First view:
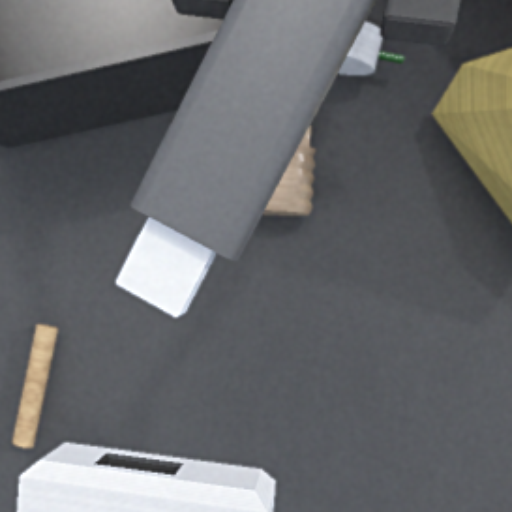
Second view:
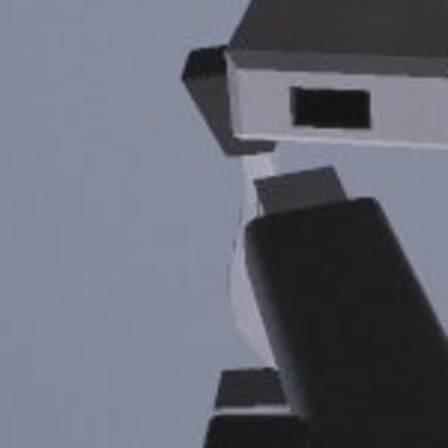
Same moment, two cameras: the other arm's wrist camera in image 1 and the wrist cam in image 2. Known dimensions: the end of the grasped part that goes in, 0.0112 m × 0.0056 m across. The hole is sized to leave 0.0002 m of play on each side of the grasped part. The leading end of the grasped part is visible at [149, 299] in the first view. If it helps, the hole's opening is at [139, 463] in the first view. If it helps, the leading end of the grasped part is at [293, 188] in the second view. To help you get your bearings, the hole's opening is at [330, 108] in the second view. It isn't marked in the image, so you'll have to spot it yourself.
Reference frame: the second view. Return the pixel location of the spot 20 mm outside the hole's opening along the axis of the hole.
[307, 178]
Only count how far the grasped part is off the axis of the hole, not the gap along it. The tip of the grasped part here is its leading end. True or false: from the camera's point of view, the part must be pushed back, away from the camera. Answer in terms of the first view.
False
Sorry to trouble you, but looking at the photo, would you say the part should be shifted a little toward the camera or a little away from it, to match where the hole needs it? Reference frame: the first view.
toward
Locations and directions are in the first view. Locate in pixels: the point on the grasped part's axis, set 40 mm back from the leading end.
[270, 67]
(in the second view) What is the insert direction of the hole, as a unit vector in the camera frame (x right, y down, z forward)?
[0.14, -0.46, 0.88]
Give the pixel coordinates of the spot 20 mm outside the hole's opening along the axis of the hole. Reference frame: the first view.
[148, 336]
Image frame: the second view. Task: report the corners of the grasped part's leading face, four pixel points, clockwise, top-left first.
[254, 179], [330, 165], [332, 197], [256, 211]
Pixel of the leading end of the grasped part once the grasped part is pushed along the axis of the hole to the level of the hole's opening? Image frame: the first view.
[138, 459]
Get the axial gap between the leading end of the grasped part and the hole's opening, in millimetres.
25.7 mm
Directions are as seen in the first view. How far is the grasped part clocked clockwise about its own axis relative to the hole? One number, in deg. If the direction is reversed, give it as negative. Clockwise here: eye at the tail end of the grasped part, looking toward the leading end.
0
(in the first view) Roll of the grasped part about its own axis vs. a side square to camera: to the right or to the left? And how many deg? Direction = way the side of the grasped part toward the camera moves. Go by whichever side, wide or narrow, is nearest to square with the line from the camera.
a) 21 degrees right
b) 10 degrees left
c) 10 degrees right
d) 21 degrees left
b
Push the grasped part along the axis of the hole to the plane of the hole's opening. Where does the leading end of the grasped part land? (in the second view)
[325, 96]
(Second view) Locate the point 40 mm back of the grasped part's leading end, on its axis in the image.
[375, 389]
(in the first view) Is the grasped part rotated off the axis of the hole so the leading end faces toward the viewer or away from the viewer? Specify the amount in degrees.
Away, 7 degrees
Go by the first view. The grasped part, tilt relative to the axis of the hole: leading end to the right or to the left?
Left
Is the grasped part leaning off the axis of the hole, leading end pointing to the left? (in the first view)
Yes
